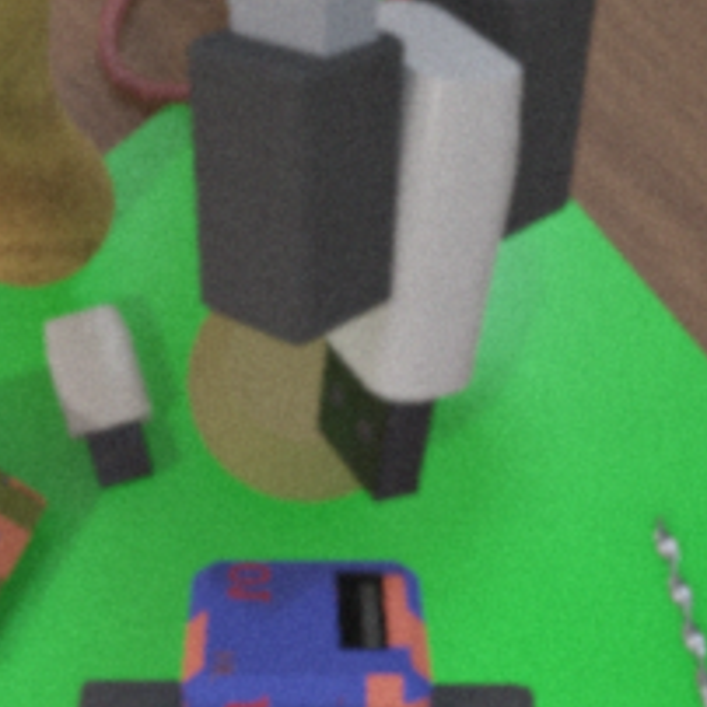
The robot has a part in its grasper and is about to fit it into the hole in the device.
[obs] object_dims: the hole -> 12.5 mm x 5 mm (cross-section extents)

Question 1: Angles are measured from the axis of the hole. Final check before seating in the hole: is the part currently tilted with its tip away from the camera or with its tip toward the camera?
It is tilted with its tip 3° away from the camera.

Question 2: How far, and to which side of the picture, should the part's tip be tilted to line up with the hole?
5° to the right

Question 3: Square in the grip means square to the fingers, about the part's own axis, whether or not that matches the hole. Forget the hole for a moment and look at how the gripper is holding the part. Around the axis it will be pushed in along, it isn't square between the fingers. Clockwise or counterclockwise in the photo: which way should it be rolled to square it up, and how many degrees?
counterclockwise, 23 degrees

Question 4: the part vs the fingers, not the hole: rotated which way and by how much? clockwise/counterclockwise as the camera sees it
clockwise, 23°

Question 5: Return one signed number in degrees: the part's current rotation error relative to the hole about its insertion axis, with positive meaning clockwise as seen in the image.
-25

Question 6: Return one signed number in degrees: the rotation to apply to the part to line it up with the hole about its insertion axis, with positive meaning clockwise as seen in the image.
25

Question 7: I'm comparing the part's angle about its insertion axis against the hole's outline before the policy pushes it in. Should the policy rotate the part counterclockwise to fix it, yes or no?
No.
